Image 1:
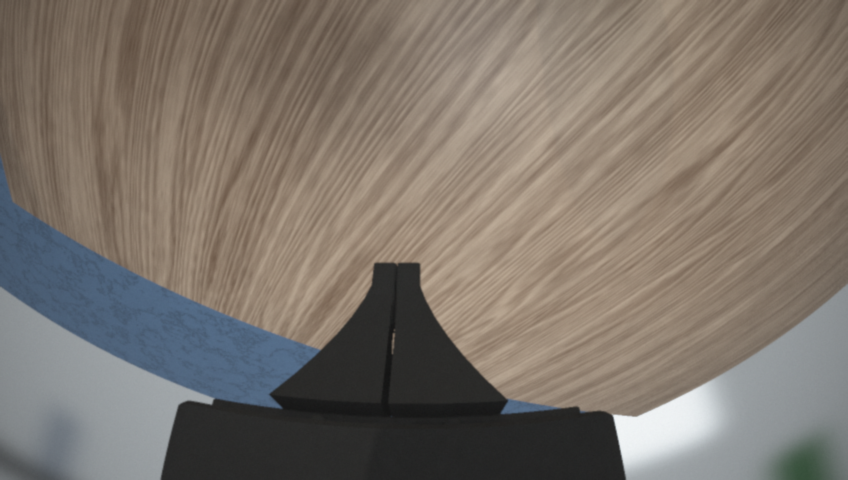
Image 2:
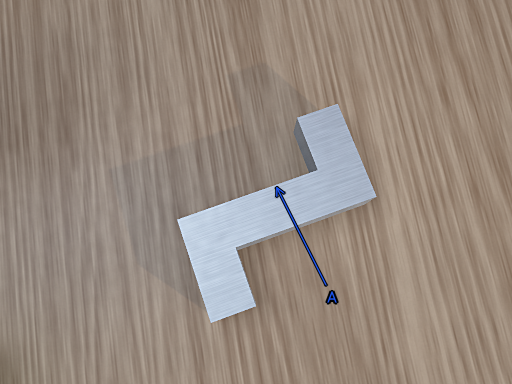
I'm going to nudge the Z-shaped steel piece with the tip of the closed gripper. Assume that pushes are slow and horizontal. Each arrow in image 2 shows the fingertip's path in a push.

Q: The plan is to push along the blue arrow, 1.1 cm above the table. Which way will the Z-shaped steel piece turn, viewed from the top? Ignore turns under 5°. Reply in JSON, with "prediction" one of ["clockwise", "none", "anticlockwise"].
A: {"prediction": "anticlockwise"}

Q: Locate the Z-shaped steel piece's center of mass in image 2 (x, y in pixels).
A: (276, 211)
